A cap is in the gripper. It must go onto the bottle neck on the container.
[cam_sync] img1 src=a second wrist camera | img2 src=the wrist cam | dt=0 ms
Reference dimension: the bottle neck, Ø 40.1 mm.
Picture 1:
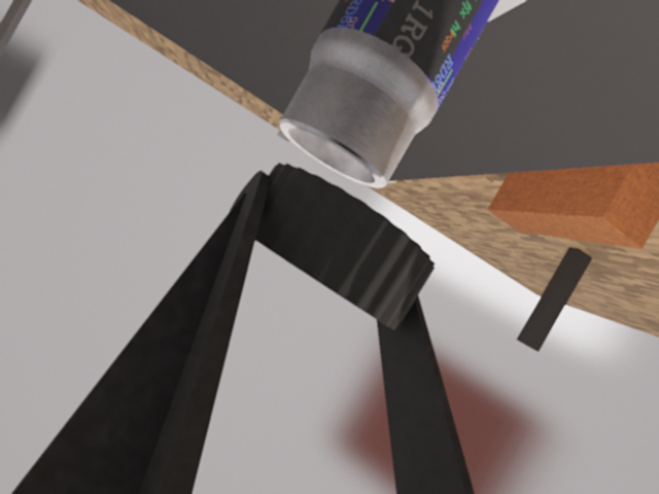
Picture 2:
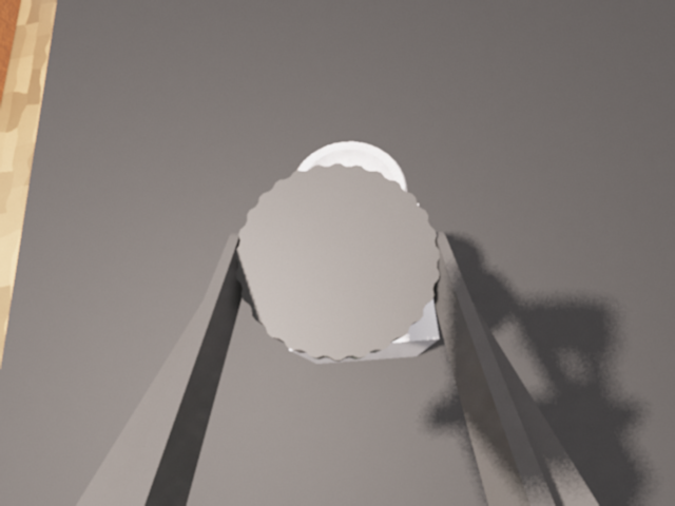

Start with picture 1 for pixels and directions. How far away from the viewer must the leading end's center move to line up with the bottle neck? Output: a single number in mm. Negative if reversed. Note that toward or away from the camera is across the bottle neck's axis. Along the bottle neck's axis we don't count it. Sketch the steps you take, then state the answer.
Picture 1: leading end at (352, 219), bottle neck at (331, 157)
Picture 2: leading end at (337, 272), bottle neck at (347, 190)
Let g be the gap along the axis, d the offset away from picture 1's camera, and s the offset to the right in picture 1
s ≈ 14.0 mm
In picture 1 it looks 10.3 mm out along the axis: 0.98 g + 0.2 d - 0.01 s = 10.3
In picture 2 it looks -21.2 mm out along the axis: 0.48 g + 0.84 d - 0.23 s = -21.2
Solving: g = 17.0 mm, d = -31.1 mm
=> 31.1
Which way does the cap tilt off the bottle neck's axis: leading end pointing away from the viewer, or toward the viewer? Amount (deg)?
4° away
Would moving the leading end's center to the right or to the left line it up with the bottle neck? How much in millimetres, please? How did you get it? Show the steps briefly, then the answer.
Leading end at (352, 219), bottle neck at (331, 157)
Gap along the axis ≈ 16.9 mm
Pushed straight on, it lands at (386, 160)
Its miss has a component of 48.4 px to the right
Scale that way ≈ 3.46 px/mm
Offset = 48.4 / 3.46 = 14.0 mm
=> 14.0 mm left
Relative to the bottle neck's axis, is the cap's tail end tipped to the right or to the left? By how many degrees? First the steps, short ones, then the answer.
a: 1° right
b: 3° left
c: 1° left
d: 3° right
Leading end at (352, 219)
10 mm back along its center line: (331, 252)
If it were straight, that would be at (333, 254)
The difference has a component of 2.6 px to the left
At about 4.02 px/mm, that's 2.6 / 4.02 = 0.6 mm
Its tail end leans asin(0.6 / 10) = 3° that way, so its leading end points to the right
=> b
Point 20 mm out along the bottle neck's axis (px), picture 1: (301, 210)
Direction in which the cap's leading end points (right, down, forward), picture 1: [0.55, -0.83, 0.08]
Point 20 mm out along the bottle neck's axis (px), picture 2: (343, 157)
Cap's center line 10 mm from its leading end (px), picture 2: (337, 262)
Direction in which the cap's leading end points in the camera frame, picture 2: [-0.01, 0.29, 0.96]
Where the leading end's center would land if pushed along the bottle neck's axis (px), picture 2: (341, 288)
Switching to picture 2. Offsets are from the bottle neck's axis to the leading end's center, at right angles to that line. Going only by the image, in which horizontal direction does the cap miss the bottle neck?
Leftward
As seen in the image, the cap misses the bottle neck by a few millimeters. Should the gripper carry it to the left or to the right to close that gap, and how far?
To the right, 7.2 mm
